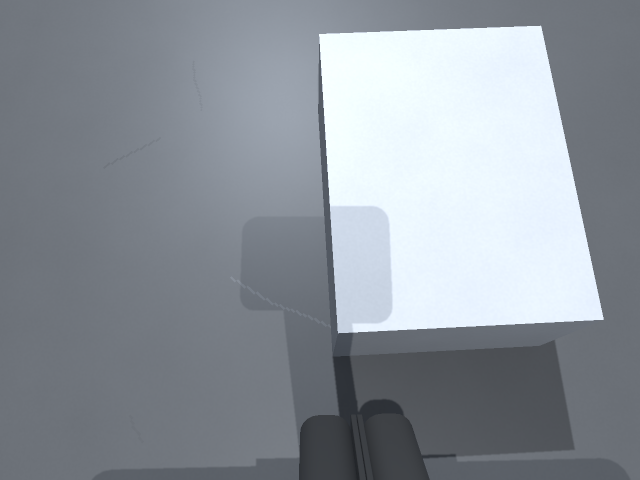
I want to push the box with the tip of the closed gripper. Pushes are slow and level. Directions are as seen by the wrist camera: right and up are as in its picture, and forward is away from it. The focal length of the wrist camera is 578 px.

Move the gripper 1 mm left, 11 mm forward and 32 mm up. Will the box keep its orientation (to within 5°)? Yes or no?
No

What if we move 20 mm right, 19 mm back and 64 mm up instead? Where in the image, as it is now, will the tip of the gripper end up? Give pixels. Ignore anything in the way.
[452, 168]

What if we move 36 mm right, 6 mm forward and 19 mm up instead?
[491, 352]

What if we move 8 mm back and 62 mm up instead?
[358, 185]
